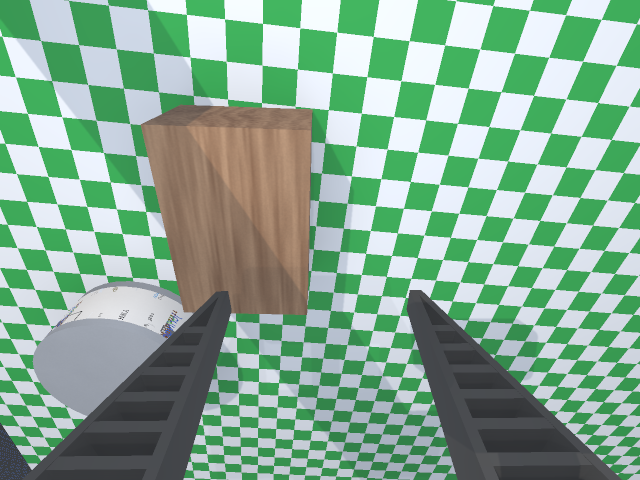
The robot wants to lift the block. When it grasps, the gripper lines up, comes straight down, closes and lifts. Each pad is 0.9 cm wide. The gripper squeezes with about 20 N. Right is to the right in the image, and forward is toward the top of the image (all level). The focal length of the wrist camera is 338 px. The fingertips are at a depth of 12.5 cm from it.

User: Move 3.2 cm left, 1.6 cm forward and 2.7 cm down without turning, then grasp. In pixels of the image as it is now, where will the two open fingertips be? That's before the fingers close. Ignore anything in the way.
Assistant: [160, 227] and [320, 226]

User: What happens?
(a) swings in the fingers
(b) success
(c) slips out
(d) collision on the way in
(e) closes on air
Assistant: b
